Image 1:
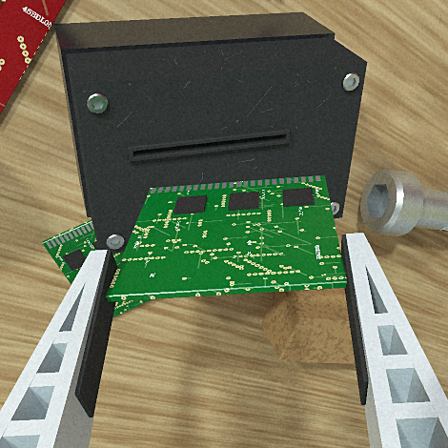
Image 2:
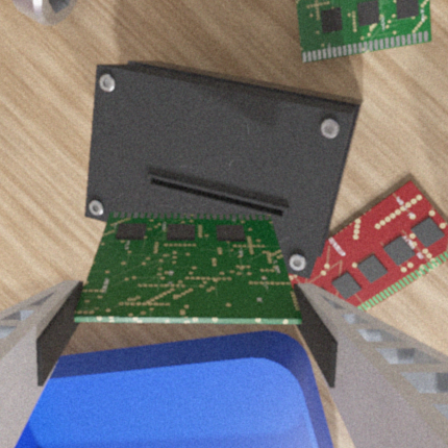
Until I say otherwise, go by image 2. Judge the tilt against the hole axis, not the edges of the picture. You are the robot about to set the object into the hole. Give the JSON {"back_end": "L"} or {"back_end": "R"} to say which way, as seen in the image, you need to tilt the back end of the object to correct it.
{"back_end": "L"}

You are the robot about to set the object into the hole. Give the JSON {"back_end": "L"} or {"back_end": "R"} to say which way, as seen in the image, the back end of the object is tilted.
{"back_end": "R"}

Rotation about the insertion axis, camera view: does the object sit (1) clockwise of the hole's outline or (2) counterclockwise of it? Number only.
2

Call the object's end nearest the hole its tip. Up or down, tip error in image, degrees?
Up 9°

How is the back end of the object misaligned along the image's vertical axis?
Tilted down
